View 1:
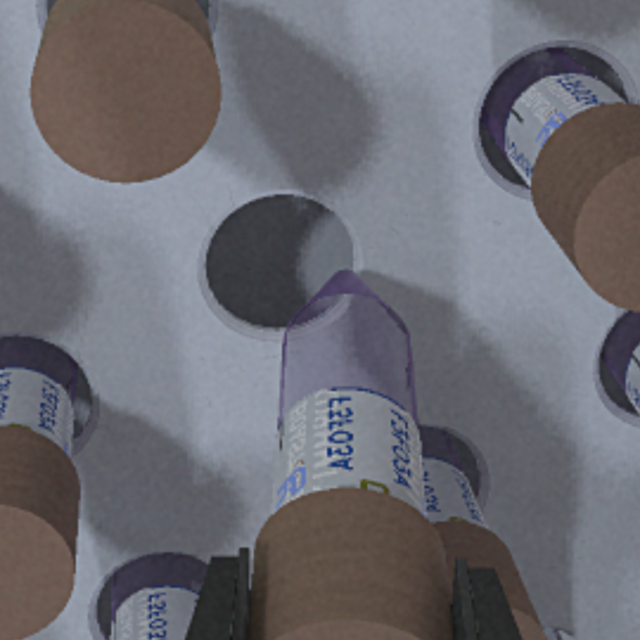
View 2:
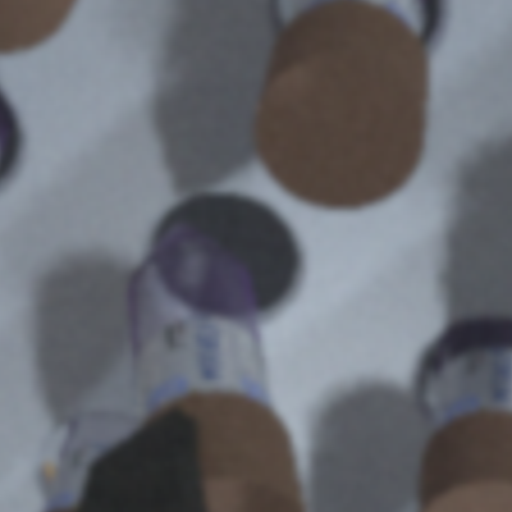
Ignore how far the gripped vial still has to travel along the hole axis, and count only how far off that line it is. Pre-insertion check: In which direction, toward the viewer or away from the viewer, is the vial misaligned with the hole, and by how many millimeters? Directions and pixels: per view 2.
Toward the viewer, 4 mm

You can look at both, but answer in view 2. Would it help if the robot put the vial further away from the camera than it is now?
Yes

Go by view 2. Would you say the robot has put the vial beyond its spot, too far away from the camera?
No

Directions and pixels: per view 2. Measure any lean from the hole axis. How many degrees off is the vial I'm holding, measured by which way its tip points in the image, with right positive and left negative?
-12°

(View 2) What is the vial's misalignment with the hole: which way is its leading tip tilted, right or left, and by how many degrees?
Left, 12 degrees

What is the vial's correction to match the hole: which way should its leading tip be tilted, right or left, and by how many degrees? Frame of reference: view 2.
Right, 12 degrees

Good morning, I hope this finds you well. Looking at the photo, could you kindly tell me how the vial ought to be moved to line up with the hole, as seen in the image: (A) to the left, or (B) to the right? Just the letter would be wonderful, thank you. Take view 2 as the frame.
B

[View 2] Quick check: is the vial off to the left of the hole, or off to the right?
It's off to the left.

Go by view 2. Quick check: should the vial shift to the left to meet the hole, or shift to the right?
It should shift to the right.
